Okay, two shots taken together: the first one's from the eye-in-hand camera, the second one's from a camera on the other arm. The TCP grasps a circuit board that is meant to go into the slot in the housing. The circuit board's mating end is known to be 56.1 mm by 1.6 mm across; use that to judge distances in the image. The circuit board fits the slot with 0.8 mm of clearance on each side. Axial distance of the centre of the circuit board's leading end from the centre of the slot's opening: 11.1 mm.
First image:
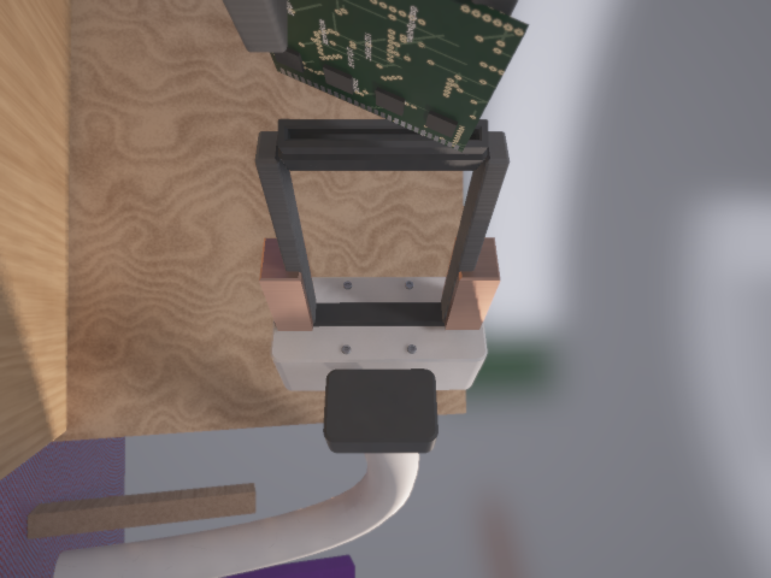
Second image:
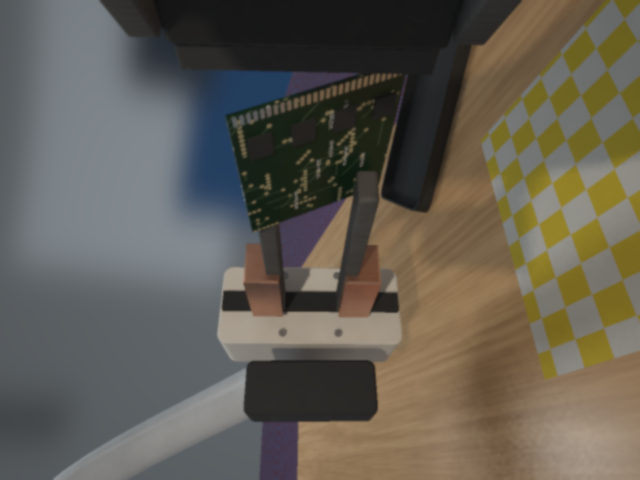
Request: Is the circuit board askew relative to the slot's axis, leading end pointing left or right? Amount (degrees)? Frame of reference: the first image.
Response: Right, 1°
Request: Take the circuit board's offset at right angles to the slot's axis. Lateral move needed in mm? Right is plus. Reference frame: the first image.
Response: 3.9 mm
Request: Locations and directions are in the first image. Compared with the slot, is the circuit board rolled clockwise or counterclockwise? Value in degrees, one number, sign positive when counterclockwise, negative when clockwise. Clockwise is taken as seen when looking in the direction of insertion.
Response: -24
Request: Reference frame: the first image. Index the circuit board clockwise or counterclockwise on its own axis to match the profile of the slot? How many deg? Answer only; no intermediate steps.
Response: Counterclockwise, 24°
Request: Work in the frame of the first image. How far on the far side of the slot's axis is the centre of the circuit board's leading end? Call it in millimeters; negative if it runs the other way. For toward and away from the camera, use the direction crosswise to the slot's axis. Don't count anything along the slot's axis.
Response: 2.9
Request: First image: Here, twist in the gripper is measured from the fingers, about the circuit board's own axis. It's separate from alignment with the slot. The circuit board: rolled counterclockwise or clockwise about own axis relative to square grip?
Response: Clockwise
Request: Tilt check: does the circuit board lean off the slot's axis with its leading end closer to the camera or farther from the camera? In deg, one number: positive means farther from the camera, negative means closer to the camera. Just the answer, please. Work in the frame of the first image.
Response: -1
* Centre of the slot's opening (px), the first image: (383, 133)
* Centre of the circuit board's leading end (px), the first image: (370, 109)
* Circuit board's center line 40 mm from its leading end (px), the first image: (368, 33)
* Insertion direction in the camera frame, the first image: [-0.02, 0.02, 1.00]
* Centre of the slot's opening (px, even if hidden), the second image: (307, 60)
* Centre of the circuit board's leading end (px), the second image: (321, 87)
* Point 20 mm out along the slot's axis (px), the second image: (307, 118)
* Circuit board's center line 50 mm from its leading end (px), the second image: (317, 189)
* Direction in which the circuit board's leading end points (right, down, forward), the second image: [0.02, -0.47, -0.88]
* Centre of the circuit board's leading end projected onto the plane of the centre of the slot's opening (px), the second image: (322, 53)
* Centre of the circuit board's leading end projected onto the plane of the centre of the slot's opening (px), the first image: (370, 123)
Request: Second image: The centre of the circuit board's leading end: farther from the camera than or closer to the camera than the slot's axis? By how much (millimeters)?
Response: Farther, 3.2 mm
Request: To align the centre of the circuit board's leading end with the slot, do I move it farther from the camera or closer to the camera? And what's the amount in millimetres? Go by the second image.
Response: Closer, 3.2 mm
